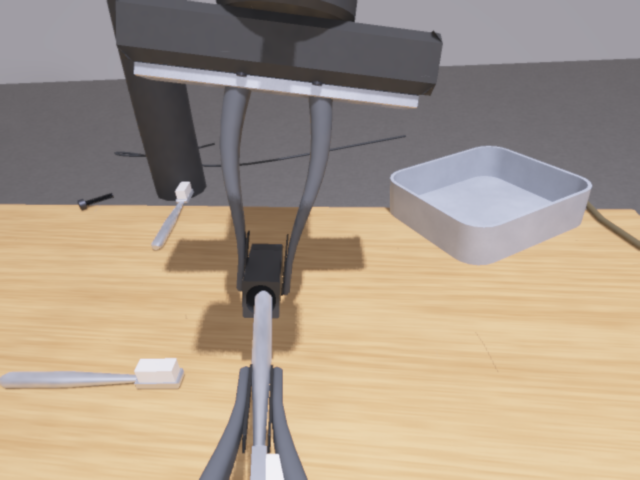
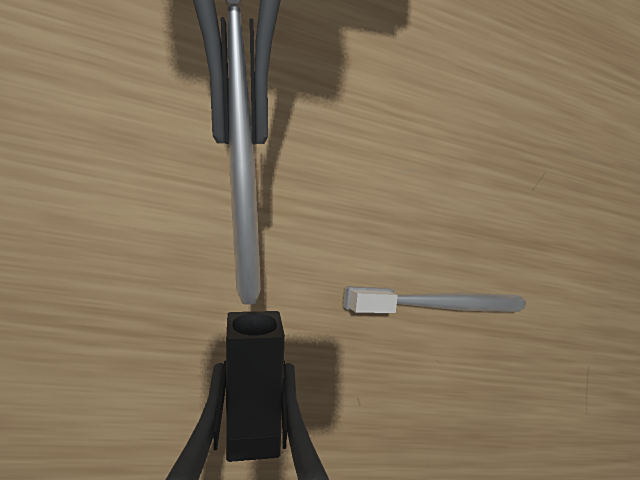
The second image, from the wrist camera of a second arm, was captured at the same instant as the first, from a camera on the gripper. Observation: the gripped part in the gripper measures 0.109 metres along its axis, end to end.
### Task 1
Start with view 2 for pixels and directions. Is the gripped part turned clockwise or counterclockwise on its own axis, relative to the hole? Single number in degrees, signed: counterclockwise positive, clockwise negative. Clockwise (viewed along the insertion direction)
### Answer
-2
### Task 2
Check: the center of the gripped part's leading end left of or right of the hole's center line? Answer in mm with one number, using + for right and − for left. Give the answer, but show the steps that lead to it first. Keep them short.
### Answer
Leading end at (249, 301), hole at (254, 323)
Gap along the axis ≈ 11.8 mm
Pushed straight in, it lands at (248, 336)
Its miss has a component of 5.8 px left
Scale that way ≈ 3.13 px/mm
Offset = 5.8 / 3.13 = 1.9 mm
=> -1.9
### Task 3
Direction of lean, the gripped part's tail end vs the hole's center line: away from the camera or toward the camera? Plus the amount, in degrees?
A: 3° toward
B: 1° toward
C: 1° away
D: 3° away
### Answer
D
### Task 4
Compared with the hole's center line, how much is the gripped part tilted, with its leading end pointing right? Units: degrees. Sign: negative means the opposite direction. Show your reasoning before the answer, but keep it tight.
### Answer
Leading end at (249, 301)
50 mm back along its center line: (240, 133)
If it were straight, that would be at (251, 133)
The difference has a component of 11.3 px left
At about 3.61 px/mm, that's 11.3 / 3.61 = 3.1 mm
Its tail end leans asin(3.1 / 50) = 4° that way, so its leading end points right
=> 4
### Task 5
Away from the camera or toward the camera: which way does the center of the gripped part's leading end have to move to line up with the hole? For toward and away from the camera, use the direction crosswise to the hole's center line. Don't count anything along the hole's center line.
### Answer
away
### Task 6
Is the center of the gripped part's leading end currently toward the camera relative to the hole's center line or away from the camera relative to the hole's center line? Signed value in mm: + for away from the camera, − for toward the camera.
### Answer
-9.3
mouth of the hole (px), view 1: (260, 300)
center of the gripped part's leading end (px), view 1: (263, 296)
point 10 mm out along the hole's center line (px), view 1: (259, 311)
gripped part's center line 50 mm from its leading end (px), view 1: (261, 375)
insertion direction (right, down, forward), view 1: [-0.04, -0.40, 0.92]
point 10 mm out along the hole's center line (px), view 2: (255, 295)
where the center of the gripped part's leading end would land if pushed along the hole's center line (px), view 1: (265, 283)
